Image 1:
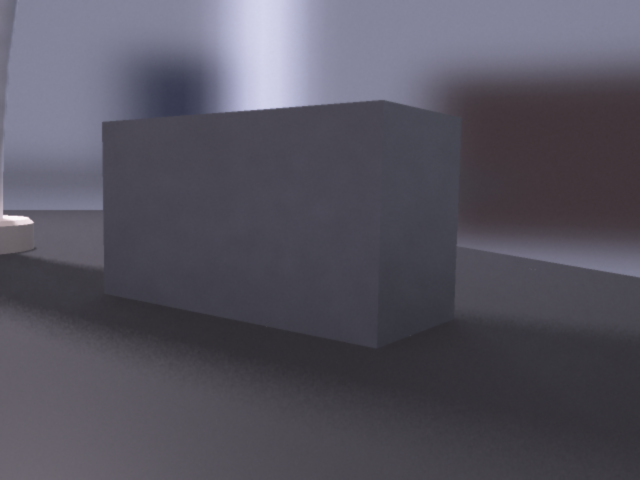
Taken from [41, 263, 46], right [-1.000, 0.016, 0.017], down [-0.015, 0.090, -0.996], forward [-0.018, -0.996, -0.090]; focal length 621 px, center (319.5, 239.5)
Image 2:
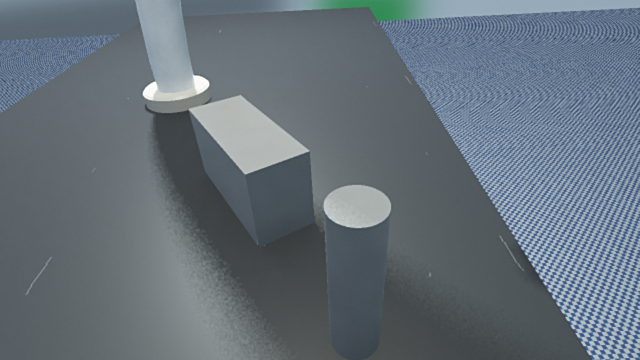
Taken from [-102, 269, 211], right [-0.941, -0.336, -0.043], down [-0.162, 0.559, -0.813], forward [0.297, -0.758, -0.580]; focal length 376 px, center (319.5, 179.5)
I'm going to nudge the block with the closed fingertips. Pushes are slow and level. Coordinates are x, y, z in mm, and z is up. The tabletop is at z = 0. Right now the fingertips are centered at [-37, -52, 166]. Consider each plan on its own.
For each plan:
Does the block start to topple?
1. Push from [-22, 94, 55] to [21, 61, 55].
No.
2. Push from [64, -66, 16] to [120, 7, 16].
No.
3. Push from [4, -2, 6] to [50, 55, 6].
No.
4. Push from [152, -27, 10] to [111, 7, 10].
No.
